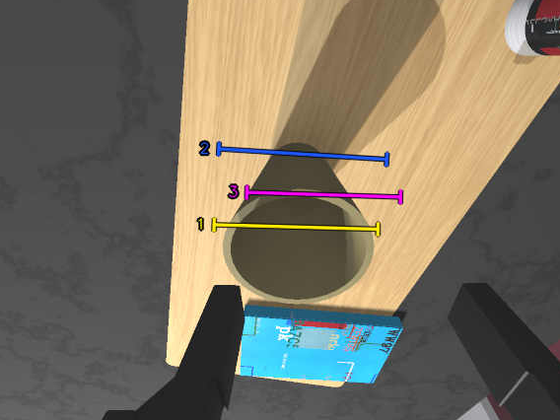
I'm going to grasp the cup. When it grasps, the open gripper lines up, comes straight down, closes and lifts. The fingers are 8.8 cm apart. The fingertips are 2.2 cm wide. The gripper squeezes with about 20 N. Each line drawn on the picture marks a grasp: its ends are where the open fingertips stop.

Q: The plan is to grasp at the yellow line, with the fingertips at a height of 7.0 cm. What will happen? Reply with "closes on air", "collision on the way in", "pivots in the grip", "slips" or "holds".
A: holds
